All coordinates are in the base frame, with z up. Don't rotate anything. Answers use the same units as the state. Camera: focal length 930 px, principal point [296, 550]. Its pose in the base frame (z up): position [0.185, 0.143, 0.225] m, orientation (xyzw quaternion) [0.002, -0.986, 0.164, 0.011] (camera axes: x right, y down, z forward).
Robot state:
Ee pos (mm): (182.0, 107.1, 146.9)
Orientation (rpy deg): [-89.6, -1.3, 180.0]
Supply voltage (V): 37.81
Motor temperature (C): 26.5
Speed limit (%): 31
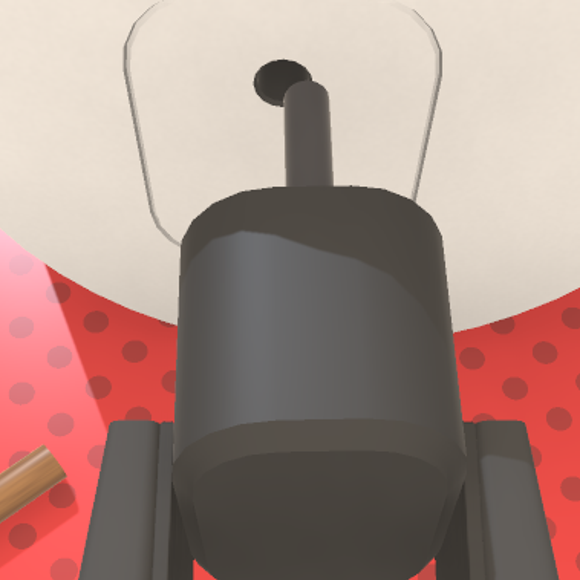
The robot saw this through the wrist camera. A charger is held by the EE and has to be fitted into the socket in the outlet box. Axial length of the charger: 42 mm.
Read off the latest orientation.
[-89.6, -1.3, 180.0]
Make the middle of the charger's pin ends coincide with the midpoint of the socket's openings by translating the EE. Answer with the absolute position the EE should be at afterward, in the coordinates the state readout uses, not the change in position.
(184.4, 98.8, 141.0)
